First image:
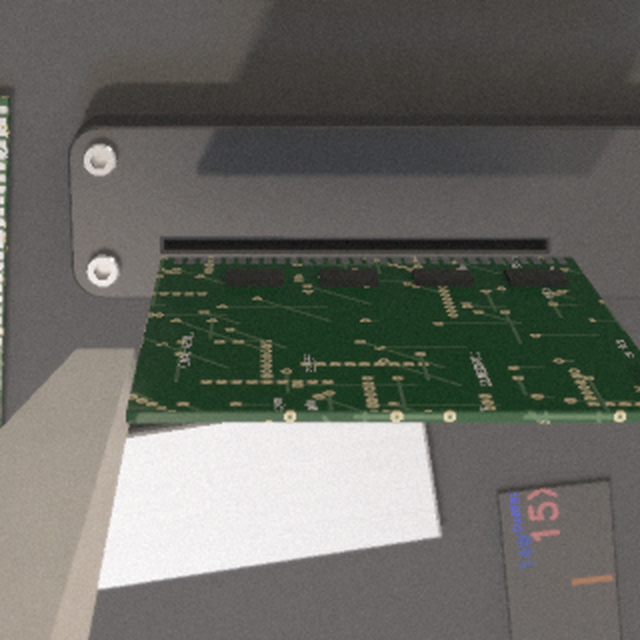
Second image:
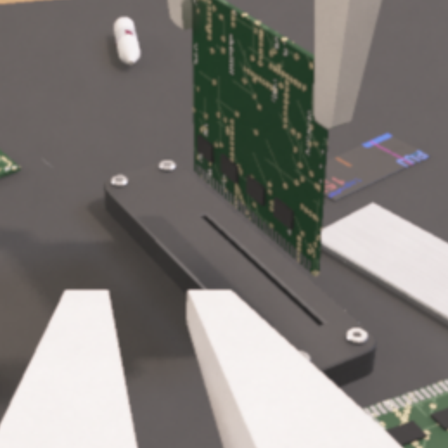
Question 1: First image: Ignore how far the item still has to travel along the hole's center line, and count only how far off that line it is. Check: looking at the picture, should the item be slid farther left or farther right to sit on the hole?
Farther left
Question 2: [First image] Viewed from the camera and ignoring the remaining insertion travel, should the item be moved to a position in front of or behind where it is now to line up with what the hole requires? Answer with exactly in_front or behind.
behind
